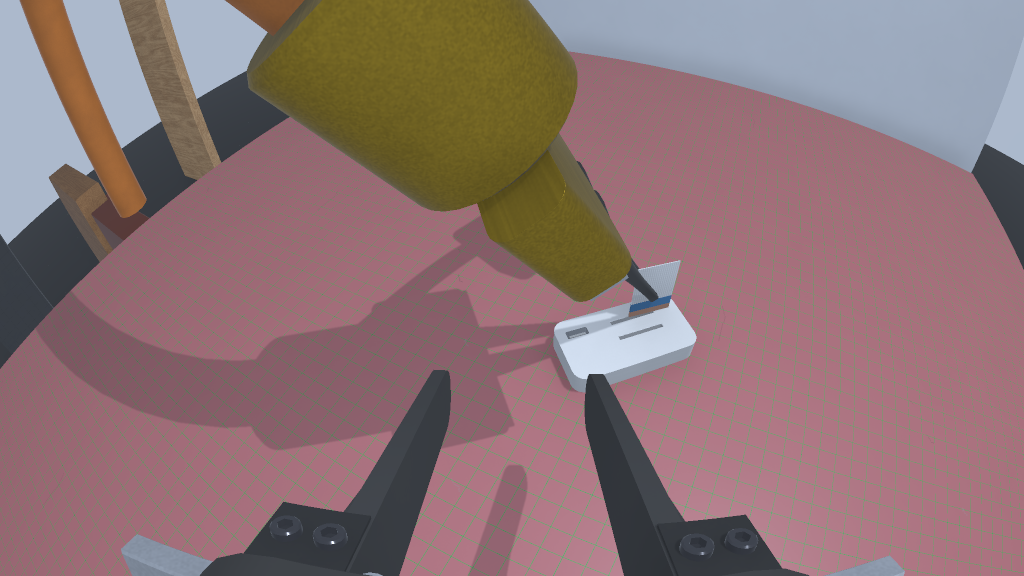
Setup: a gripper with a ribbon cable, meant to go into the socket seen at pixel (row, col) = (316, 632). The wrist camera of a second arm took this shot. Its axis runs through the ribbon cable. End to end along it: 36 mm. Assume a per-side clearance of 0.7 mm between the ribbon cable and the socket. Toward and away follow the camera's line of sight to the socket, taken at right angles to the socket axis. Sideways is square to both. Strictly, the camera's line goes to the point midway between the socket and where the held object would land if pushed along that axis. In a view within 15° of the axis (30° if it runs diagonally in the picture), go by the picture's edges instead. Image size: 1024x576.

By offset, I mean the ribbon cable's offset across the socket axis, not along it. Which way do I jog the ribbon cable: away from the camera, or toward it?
toward
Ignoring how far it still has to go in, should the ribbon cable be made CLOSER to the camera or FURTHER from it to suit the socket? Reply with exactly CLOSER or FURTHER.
CLOSER
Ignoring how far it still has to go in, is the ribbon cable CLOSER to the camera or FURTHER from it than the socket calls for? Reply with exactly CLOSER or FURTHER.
FURTHER
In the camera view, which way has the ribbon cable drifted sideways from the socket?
To the right
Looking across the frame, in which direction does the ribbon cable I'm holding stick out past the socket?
To the right.
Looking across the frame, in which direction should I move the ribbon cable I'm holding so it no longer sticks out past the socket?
To the left.
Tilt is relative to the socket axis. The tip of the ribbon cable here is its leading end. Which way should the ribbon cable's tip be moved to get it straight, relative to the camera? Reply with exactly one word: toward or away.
away
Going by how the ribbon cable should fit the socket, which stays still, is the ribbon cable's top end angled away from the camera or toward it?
The top end is angled 2 degrees away from the camera.
